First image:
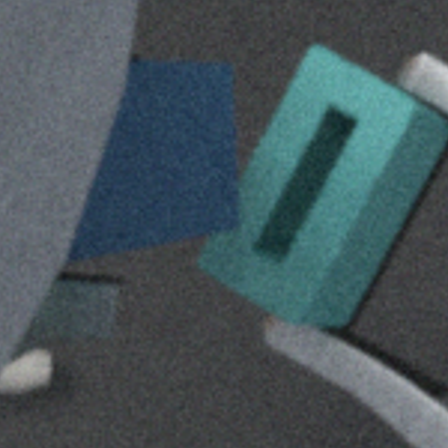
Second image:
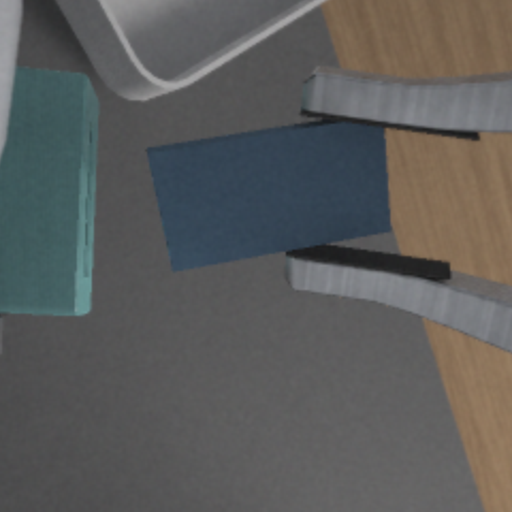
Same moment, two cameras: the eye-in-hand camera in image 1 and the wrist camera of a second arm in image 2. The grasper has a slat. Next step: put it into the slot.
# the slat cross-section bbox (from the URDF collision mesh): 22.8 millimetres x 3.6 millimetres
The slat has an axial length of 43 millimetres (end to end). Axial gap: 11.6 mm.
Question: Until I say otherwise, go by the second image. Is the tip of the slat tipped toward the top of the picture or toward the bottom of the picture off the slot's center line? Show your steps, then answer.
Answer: Tip at [159, 211]
30 mm back along its center line: [319, 184]
If it were straight, that would be at [322, 224]
The difference has a component of 39.7 px toward the top of the picture
At about 5.39 px/mm, that's 39.7 / 5.39 = 7.4 mm
Its rear end leans asin(7.4 / 30) = 14° that way, so its tip points toward the bottom of the picture
So: Down
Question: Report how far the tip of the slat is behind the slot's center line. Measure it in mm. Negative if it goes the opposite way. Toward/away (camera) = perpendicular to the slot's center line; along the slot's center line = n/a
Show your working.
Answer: The second image: tip at [159, 211], slot at [88, 201]
The first image: tip at [226, 146], slot at [303, 184]
Let g be the gap along the axis, d the offset away from the second image's camera, and s the offset downward in the second image
s ≈ 0.9 mm
In the second image it looks 12.3 mm out along the axis: 0.99 g + 0.11 d = 12.3
In the first image it looks 11.5 mm out along the axis: 0.44 g + 0.89 d - 0.09 s = 11.5
Solving: g = 11.6 mm, d = 7.3 mm
So: 7.3
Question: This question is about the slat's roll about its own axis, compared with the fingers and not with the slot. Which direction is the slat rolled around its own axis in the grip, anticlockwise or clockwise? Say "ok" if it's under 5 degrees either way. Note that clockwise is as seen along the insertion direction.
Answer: ok
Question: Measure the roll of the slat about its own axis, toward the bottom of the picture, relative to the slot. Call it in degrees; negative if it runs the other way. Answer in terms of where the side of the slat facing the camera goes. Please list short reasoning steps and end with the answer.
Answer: Across its tip, its midline runs from [146, 150] to [171, 268]
Matched to the slot, that would run from [146, 149] to [172, 273]
So it's rolled about 26° toward the bottom of the picture
So: 26
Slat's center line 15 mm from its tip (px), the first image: [156, 152]
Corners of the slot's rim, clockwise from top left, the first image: [327, 104], [356, 120], [279, 265], [250, 247]
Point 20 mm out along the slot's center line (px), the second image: [208, 210]
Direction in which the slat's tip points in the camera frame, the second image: [-0.97, 0.20, -0.16]
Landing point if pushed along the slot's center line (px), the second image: [93, 207]
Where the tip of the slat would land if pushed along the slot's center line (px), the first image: [264, 160]
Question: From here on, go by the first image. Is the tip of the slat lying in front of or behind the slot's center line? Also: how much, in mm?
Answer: 7.2 mm behind
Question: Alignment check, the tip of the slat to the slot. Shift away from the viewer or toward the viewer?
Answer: Toward
